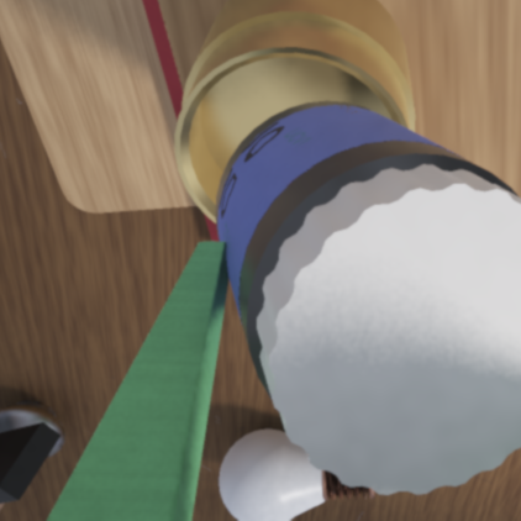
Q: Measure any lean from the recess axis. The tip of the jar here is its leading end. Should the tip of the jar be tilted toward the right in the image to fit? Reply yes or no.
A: yes

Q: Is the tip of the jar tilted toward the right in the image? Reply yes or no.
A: no

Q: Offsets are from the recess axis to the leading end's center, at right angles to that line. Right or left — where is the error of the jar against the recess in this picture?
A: Right

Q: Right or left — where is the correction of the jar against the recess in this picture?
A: Left

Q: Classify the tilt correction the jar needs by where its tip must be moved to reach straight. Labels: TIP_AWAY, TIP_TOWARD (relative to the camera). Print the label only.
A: TIP_TOWARD

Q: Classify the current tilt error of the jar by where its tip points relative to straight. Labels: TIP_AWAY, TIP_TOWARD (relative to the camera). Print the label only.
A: TIP_AWAY

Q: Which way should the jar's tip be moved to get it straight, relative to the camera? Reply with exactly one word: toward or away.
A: toward

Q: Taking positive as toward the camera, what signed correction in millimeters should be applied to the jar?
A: -4.0 mm
